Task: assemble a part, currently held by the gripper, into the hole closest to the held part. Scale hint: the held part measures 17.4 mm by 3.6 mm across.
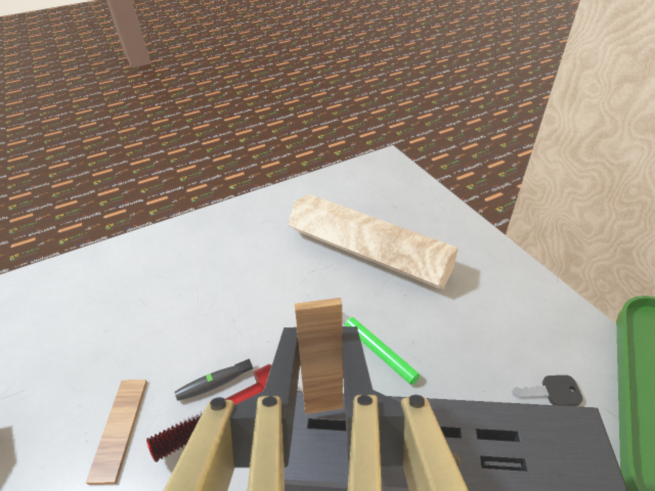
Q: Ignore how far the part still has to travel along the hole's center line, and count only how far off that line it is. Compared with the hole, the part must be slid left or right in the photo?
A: Right

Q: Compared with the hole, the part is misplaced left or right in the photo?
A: Left

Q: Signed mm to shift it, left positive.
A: -1.4 mm

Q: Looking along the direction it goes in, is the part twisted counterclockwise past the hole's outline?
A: Yes.

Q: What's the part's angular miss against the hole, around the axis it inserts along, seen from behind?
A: 13.9 degrees counterclockwise

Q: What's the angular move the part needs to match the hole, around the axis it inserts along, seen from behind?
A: 13.9 degrees clockwise

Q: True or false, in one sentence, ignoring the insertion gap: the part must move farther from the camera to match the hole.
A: False, it must not move farther from the camera.

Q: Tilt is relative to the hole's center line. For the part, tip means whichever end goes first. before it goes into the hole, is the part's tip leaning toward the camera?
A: yes

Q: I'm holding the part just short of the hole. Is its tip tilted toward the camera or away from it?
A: Toward the camera.

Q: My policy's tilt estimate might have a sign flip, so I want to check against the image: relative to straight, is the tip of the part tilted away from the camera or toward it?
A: The tip is tilted toward the camera.

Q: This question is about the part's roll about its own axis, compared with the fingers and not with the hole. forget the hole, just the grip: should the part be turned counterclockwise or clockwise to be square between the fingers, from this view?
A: clockwise

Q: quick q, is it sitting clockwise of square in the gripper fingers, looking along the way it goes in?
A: no
